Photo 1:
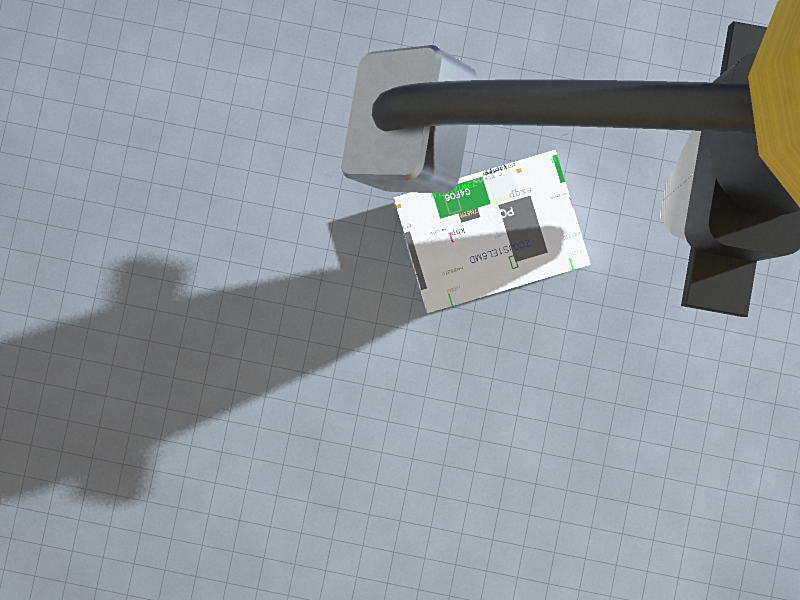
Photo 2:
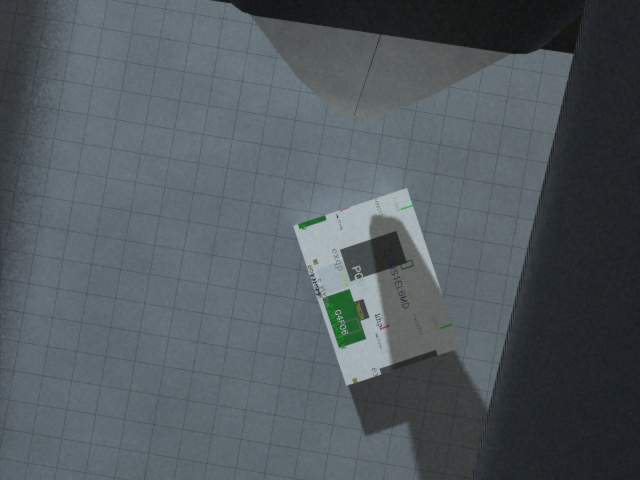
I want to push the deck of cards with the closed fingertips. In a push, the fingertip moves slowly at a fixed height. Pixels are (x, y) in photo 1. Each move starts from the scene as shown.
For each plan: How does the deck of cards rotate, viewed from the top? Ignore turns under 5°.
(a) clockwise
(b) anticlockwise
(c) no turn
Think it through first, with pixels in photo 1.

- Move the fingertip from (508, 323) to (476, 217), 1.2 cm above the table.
Center of mass: (490, 232)
Looking along the push, its line passes 0.5 cm left of the center of mass.
Pushing on the left turns it clockwise.
Answer: a

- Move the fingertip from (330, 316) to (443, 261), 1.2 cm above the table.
Center of mass: (490, 232)
Looking along the push, its line passes 0.3 cm right of the center of mass.
That leaves almost no lever to turn it.
Answer: c

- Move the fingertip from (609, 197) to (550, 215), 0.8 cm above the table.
Center of mass: (490, 232)
The line of the push goes through the center of mass.
That leaves almost no lever to turn it.
Answer: c
